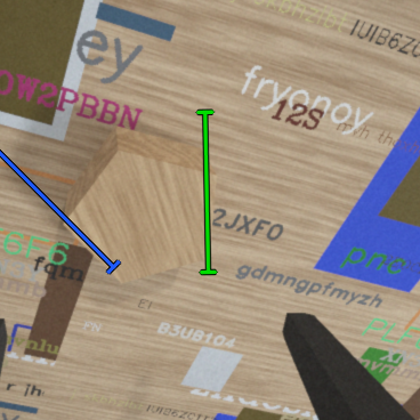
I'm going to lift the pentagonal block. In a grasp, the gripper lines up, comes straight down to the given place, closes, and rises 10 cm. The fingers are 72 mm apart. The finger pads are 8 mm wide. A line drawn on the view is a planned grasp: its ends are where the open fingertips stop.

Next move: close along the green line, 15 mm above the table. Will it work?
Yes.
